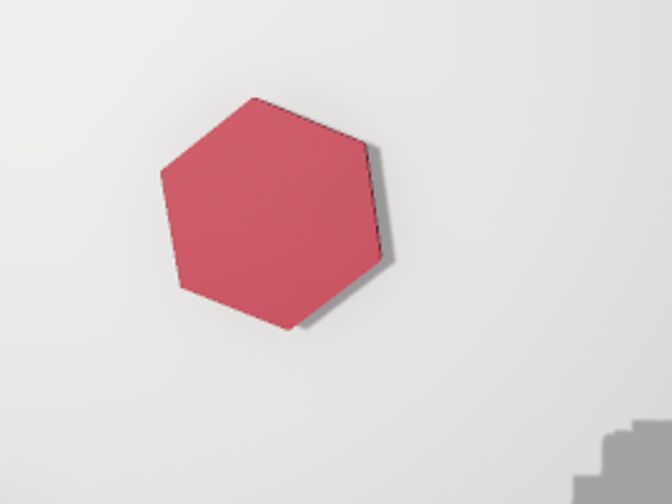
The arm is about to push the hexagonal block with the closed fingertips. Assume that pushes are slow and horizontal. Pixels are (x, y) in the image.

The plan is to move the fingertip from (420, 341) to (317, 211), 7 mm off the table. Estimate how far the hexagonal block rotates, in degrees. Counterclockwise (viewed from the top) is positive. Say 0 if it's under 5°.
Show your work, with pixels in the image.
In the image, it goes mostly up.
The center of mass is at (274, 214).
The push's line passes right of the center of mass.
Pushing up, right of the center of mass, turns it counterclockwise.
Answer: 26
